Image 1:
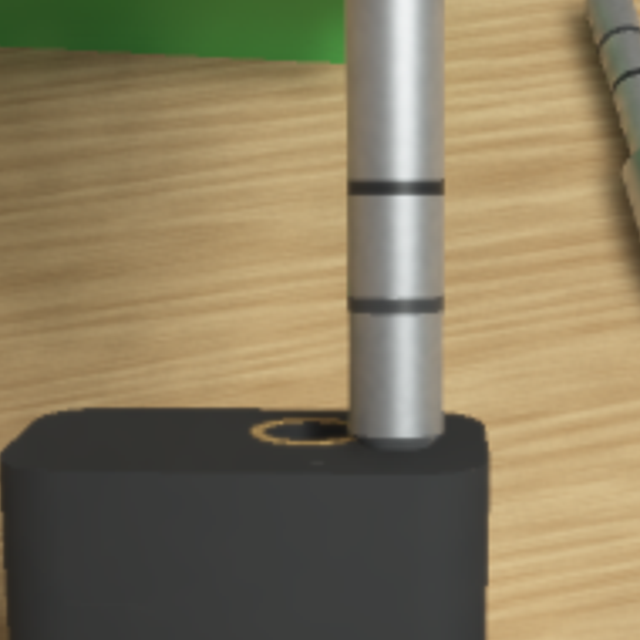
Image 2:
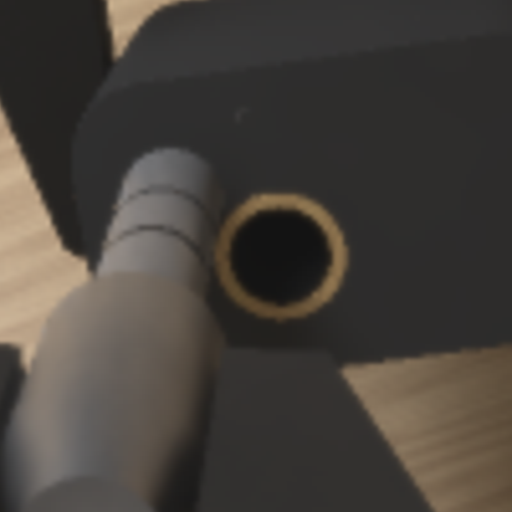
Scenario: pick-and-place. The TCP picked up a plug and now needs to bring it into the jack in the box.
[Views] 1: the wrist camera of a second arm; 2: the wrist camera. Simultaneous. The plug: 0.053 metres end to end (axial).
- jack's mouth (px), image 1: (310, 431)
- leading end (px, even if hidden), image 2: (173, 192)
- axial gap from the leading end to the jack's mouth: 0 mm
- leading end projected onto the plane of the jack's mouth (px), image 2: (173, 191)
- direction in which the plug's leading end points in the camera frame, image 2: [0.01, -0.28, 0.96]
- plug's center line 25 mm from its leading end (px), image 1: (395, 60)
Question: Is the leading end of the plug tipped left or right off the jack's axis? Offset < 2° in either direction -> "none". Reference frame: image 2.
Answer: none
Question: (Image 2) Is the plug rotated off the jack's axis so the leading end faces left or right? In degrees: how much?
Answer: left, 1°
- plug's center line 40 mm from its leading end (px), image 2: (115, 435)
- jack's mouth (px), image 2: (280, 256)
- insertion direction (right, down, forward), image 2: [0.03, -0.22, 0.98]
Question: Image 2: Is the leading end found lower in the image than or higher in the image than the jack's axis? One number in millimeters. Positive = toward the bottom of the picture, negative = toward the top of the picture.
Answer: -4
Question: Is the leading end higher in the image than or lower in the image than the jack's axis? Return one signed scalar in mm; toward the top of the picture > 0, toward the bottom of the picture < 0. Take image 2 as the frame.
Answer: 4
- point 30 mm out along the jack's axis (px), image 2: (250, 402)
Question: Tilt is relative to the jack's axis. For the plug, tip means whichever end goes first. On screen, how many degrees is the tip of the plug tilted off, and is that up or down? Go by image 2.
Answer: 4°, up
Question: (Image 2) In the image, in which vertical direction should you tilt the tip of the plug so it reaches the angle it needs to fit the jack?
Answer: Down
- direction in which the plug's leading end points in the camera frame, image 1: [0.00, 0.98, 0.21]
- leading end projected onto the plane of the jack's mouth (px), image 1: (396, 448)
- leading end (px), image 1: (396, 445)
